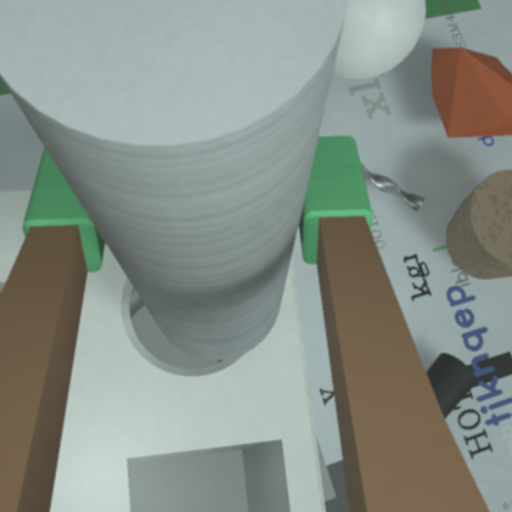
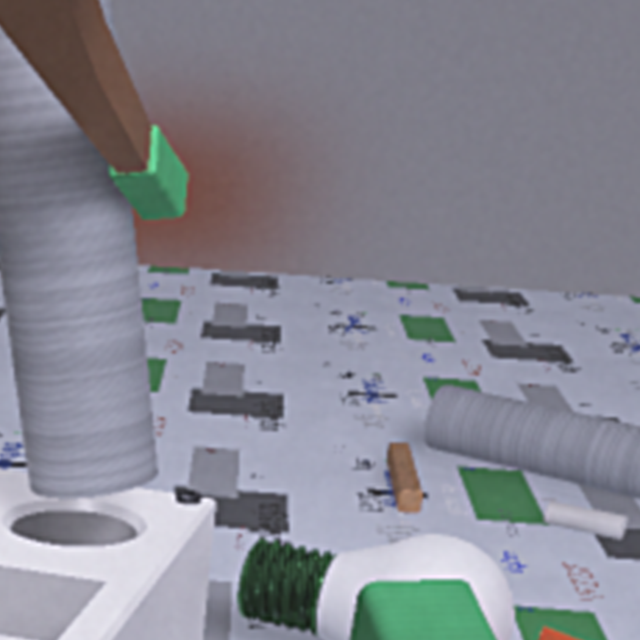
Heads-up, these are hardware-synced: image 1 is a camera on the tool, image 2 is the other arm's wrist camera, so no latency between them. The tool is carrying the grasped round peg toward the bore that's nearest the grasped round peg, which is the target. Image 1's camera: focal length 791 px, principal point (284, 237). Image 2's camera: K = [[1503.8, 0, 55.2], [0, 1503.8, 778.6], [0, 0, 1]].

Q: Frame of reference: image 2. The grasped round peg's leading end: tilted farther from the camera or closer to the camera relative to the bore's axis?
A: Closer
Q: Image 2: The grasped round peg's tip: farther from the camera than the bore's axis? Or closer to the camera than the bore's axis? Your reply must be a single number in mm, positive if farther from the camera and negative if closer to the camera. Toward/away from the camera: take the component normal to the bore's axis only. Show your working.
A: Image 2: leading end at (93, 480), bore at (74, 522)
Image 1: leading end at (216, 295), bore at (192, 305)
Let g be the gap along the axis, d the offset away from image 2's camera, and s the offset to the right in image 2
s ≈ 3.9 mm
In image 2 it looks 9.3 mm out along the axis: 0.95 g + 0.32 d = 9.3
In image 1 it looks 3.7 mm across the axis (right is positive): -0.75 d + 0.67 s = 3.7
Solving: g = 10.3 mm, d = -1.4 mm
So: -1.4
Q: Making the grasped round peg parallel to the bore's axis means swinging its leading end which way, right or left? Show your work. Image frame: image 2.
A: Leading end at (93, 480)
50 mm back along its center line: (65, 242)
If it were straight, that would be at (106, 242)
The difference has a component of 40.9 px left
At about 4.88 px/mm, that's 40.9 / 4.88 = 8.4 mm
Its tail end leans asin(8.4 / 50) = 10° that way, so its leading end points right
So: Left
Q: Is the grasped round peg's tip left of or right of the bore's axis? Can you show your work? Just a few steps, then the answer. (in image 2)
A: Leading end at (93, 480), bore at (74, 522)
Gap along the axis ≈ 10.4 mm
Pushed straight in, it lands at (91, 525)
Its miss has a component of 17.4 px right
Scale that way ≈ 4.47 px/mm
Offset = 17.4 / 4.47 = 3.9 mm
So: Right
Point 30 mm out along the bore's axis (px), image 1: (209, 273)
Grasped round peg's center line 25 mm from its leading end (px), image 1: (212, 269)
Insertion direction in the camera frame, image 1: [-0.22, 0.29, 0.93]
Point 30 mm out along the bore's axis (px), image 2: (80, 388)
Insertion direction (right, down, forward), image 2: [-0.04, 0.88, 0.48]
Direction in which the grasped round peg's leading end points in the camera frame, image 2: [0.13, 0.89, 0.43]
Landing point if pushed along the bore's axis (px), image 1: (210, 305)
